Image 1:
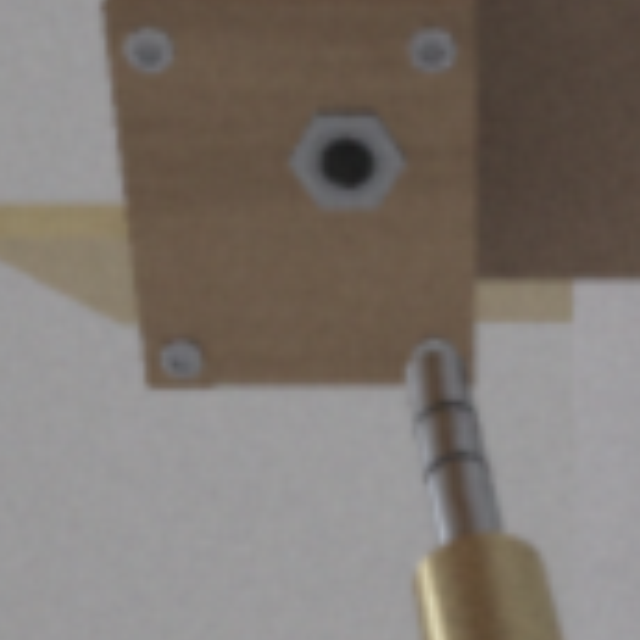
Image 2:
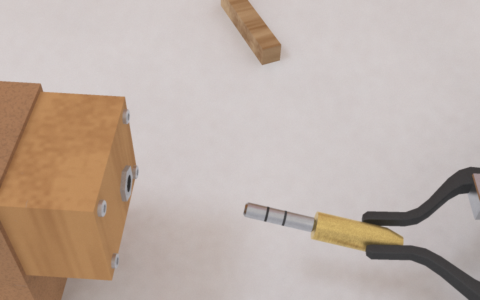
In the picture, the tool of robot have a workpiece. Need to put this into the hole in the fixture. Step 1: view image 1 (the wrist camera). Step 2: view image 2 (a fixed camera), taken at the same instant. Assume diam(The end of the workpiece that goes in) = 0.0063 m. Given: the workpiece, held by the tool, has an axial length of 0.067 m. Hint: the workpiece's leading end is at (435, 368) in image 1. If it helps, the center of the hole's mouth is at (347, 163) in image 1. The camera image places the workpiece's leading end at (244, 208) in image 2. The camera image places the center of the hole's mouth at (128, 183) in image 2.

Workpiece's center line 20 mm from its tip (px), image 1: (463, 502)
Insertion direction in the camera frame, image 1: [-0.03, -0.51, 0.86]
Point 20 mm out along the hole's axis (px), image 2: (178, 186)
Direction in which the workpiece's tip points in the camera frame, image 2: [-0.97, -0.23, -0.01]
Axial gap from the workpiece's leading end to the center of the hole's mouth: 0.0471 m
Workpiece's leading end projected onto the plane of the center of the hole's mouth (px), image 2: (131, 201)
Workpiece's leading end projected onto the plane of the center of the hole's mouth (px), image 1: (437, 168)
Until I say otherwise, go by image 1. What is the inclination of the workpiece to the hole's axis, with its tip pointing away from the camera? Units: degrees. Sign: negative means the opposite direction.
-5.4
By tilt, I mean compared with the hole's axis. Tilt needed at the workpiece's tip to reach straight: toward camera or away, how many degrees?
Away, 5.4°
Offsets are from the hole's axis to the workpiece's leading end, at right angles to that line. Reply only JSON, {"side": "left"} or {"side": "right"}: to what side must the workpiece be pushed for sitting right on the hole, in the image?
{"side": "left"}
